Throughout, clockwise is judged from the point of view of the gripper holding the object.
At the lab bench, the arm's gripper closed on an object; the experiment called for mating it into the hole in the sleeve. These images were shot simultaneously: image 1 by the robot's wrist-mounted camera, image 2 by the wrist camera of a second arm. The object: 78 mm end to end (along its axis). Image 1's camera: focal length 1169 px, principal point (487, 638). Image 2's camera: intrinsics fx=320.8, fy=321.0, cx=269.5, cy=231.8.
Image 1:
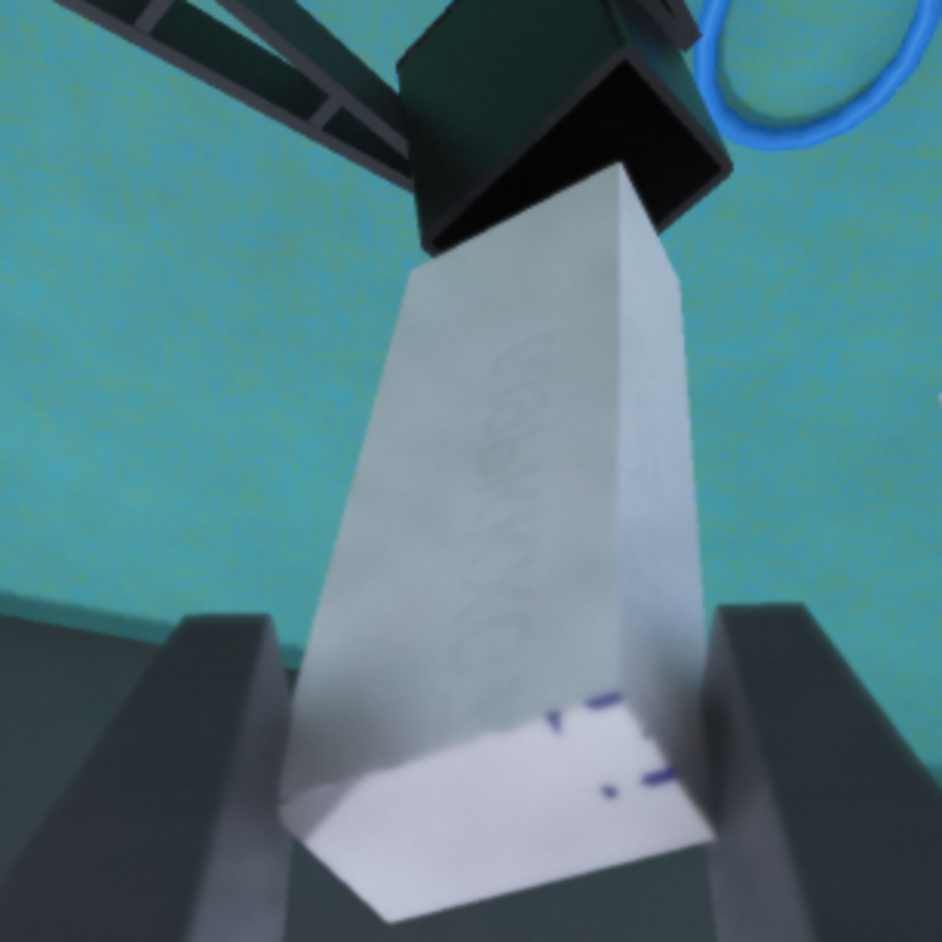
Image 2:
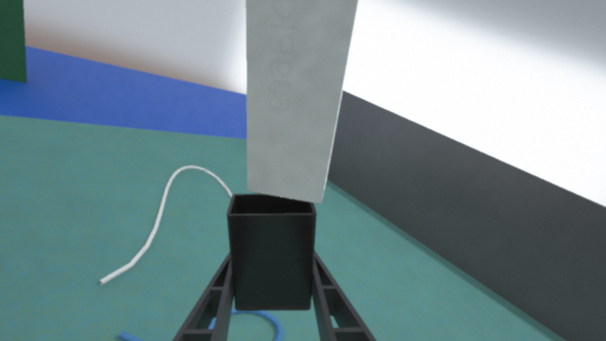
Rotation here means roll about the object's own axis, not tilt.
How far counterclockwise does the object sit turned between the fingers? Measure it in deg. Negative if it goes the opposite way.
29
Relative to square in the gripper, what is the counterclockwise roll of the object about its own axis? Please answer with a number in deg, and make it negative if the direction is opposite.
29
